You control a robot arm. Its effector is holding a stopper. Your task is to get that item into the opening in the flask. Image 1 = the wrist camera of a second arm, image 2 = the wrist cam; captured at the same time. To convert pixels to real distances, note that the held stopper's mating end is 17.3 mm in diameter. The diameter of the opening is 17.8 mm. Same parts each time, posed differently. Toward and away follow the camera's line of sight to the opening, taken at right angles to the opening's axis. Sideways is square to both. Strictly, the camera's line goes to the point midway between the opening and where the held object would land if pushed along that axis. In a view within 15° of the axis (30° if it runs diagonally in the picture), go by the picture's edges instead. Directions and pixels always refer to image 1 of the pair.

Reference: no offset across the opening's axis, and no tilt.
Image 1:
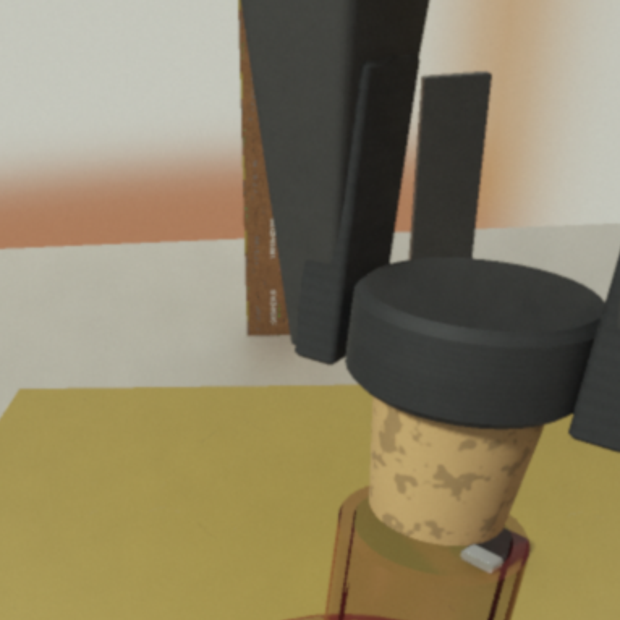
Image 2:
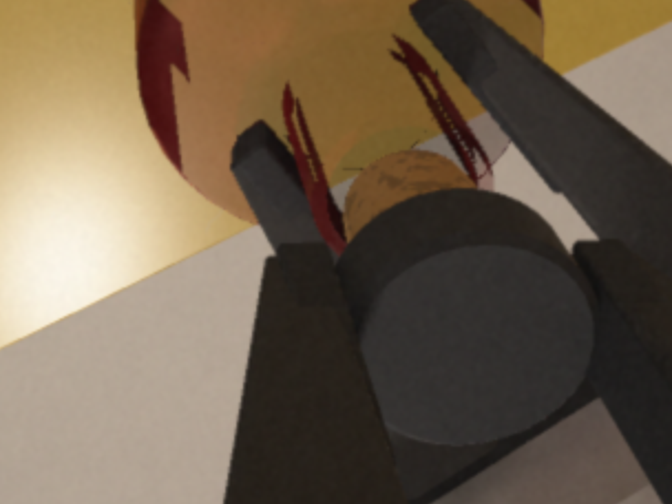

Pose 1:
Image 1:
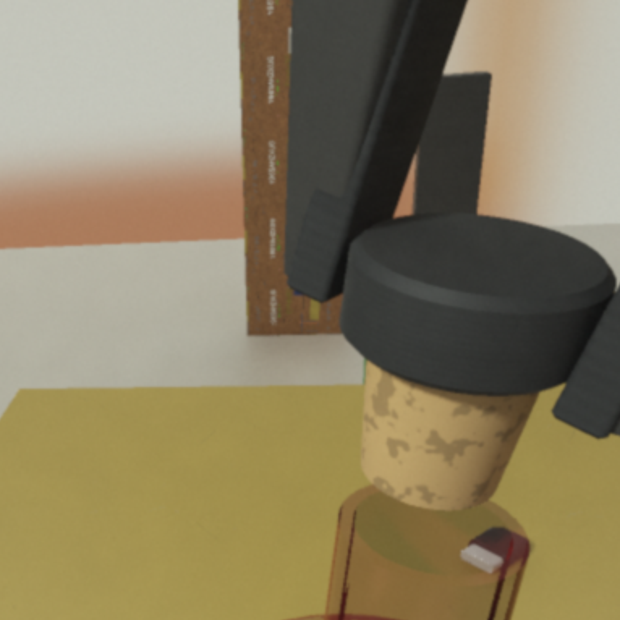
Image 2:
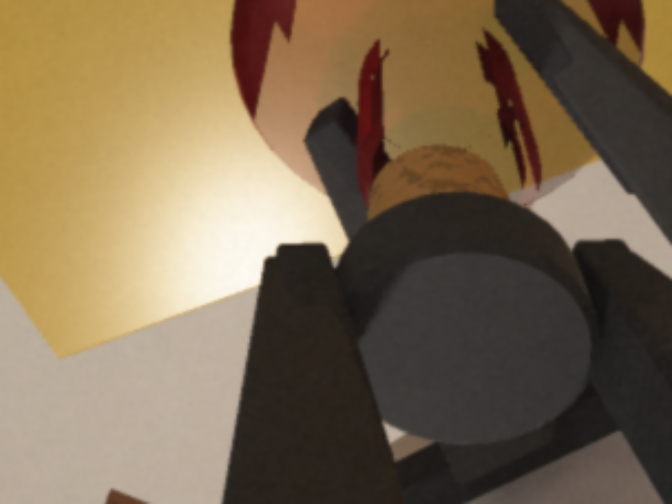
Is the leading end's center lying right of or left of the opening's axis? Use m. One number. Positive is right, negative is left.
-0.002

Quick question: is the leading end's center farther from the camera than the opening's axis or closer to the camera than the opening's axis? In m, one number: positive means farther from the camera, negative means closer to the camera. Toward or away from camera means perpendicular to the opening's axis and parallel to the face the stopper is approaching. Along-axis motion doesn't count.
0.001

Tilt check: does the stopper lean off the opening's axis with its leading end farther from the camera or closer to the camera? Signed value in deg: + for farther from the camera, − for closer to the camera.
3.9

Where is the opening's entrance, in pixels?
(431, 527)

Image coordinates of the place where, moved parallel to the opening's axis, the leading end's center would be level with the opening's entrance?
(417, 522)
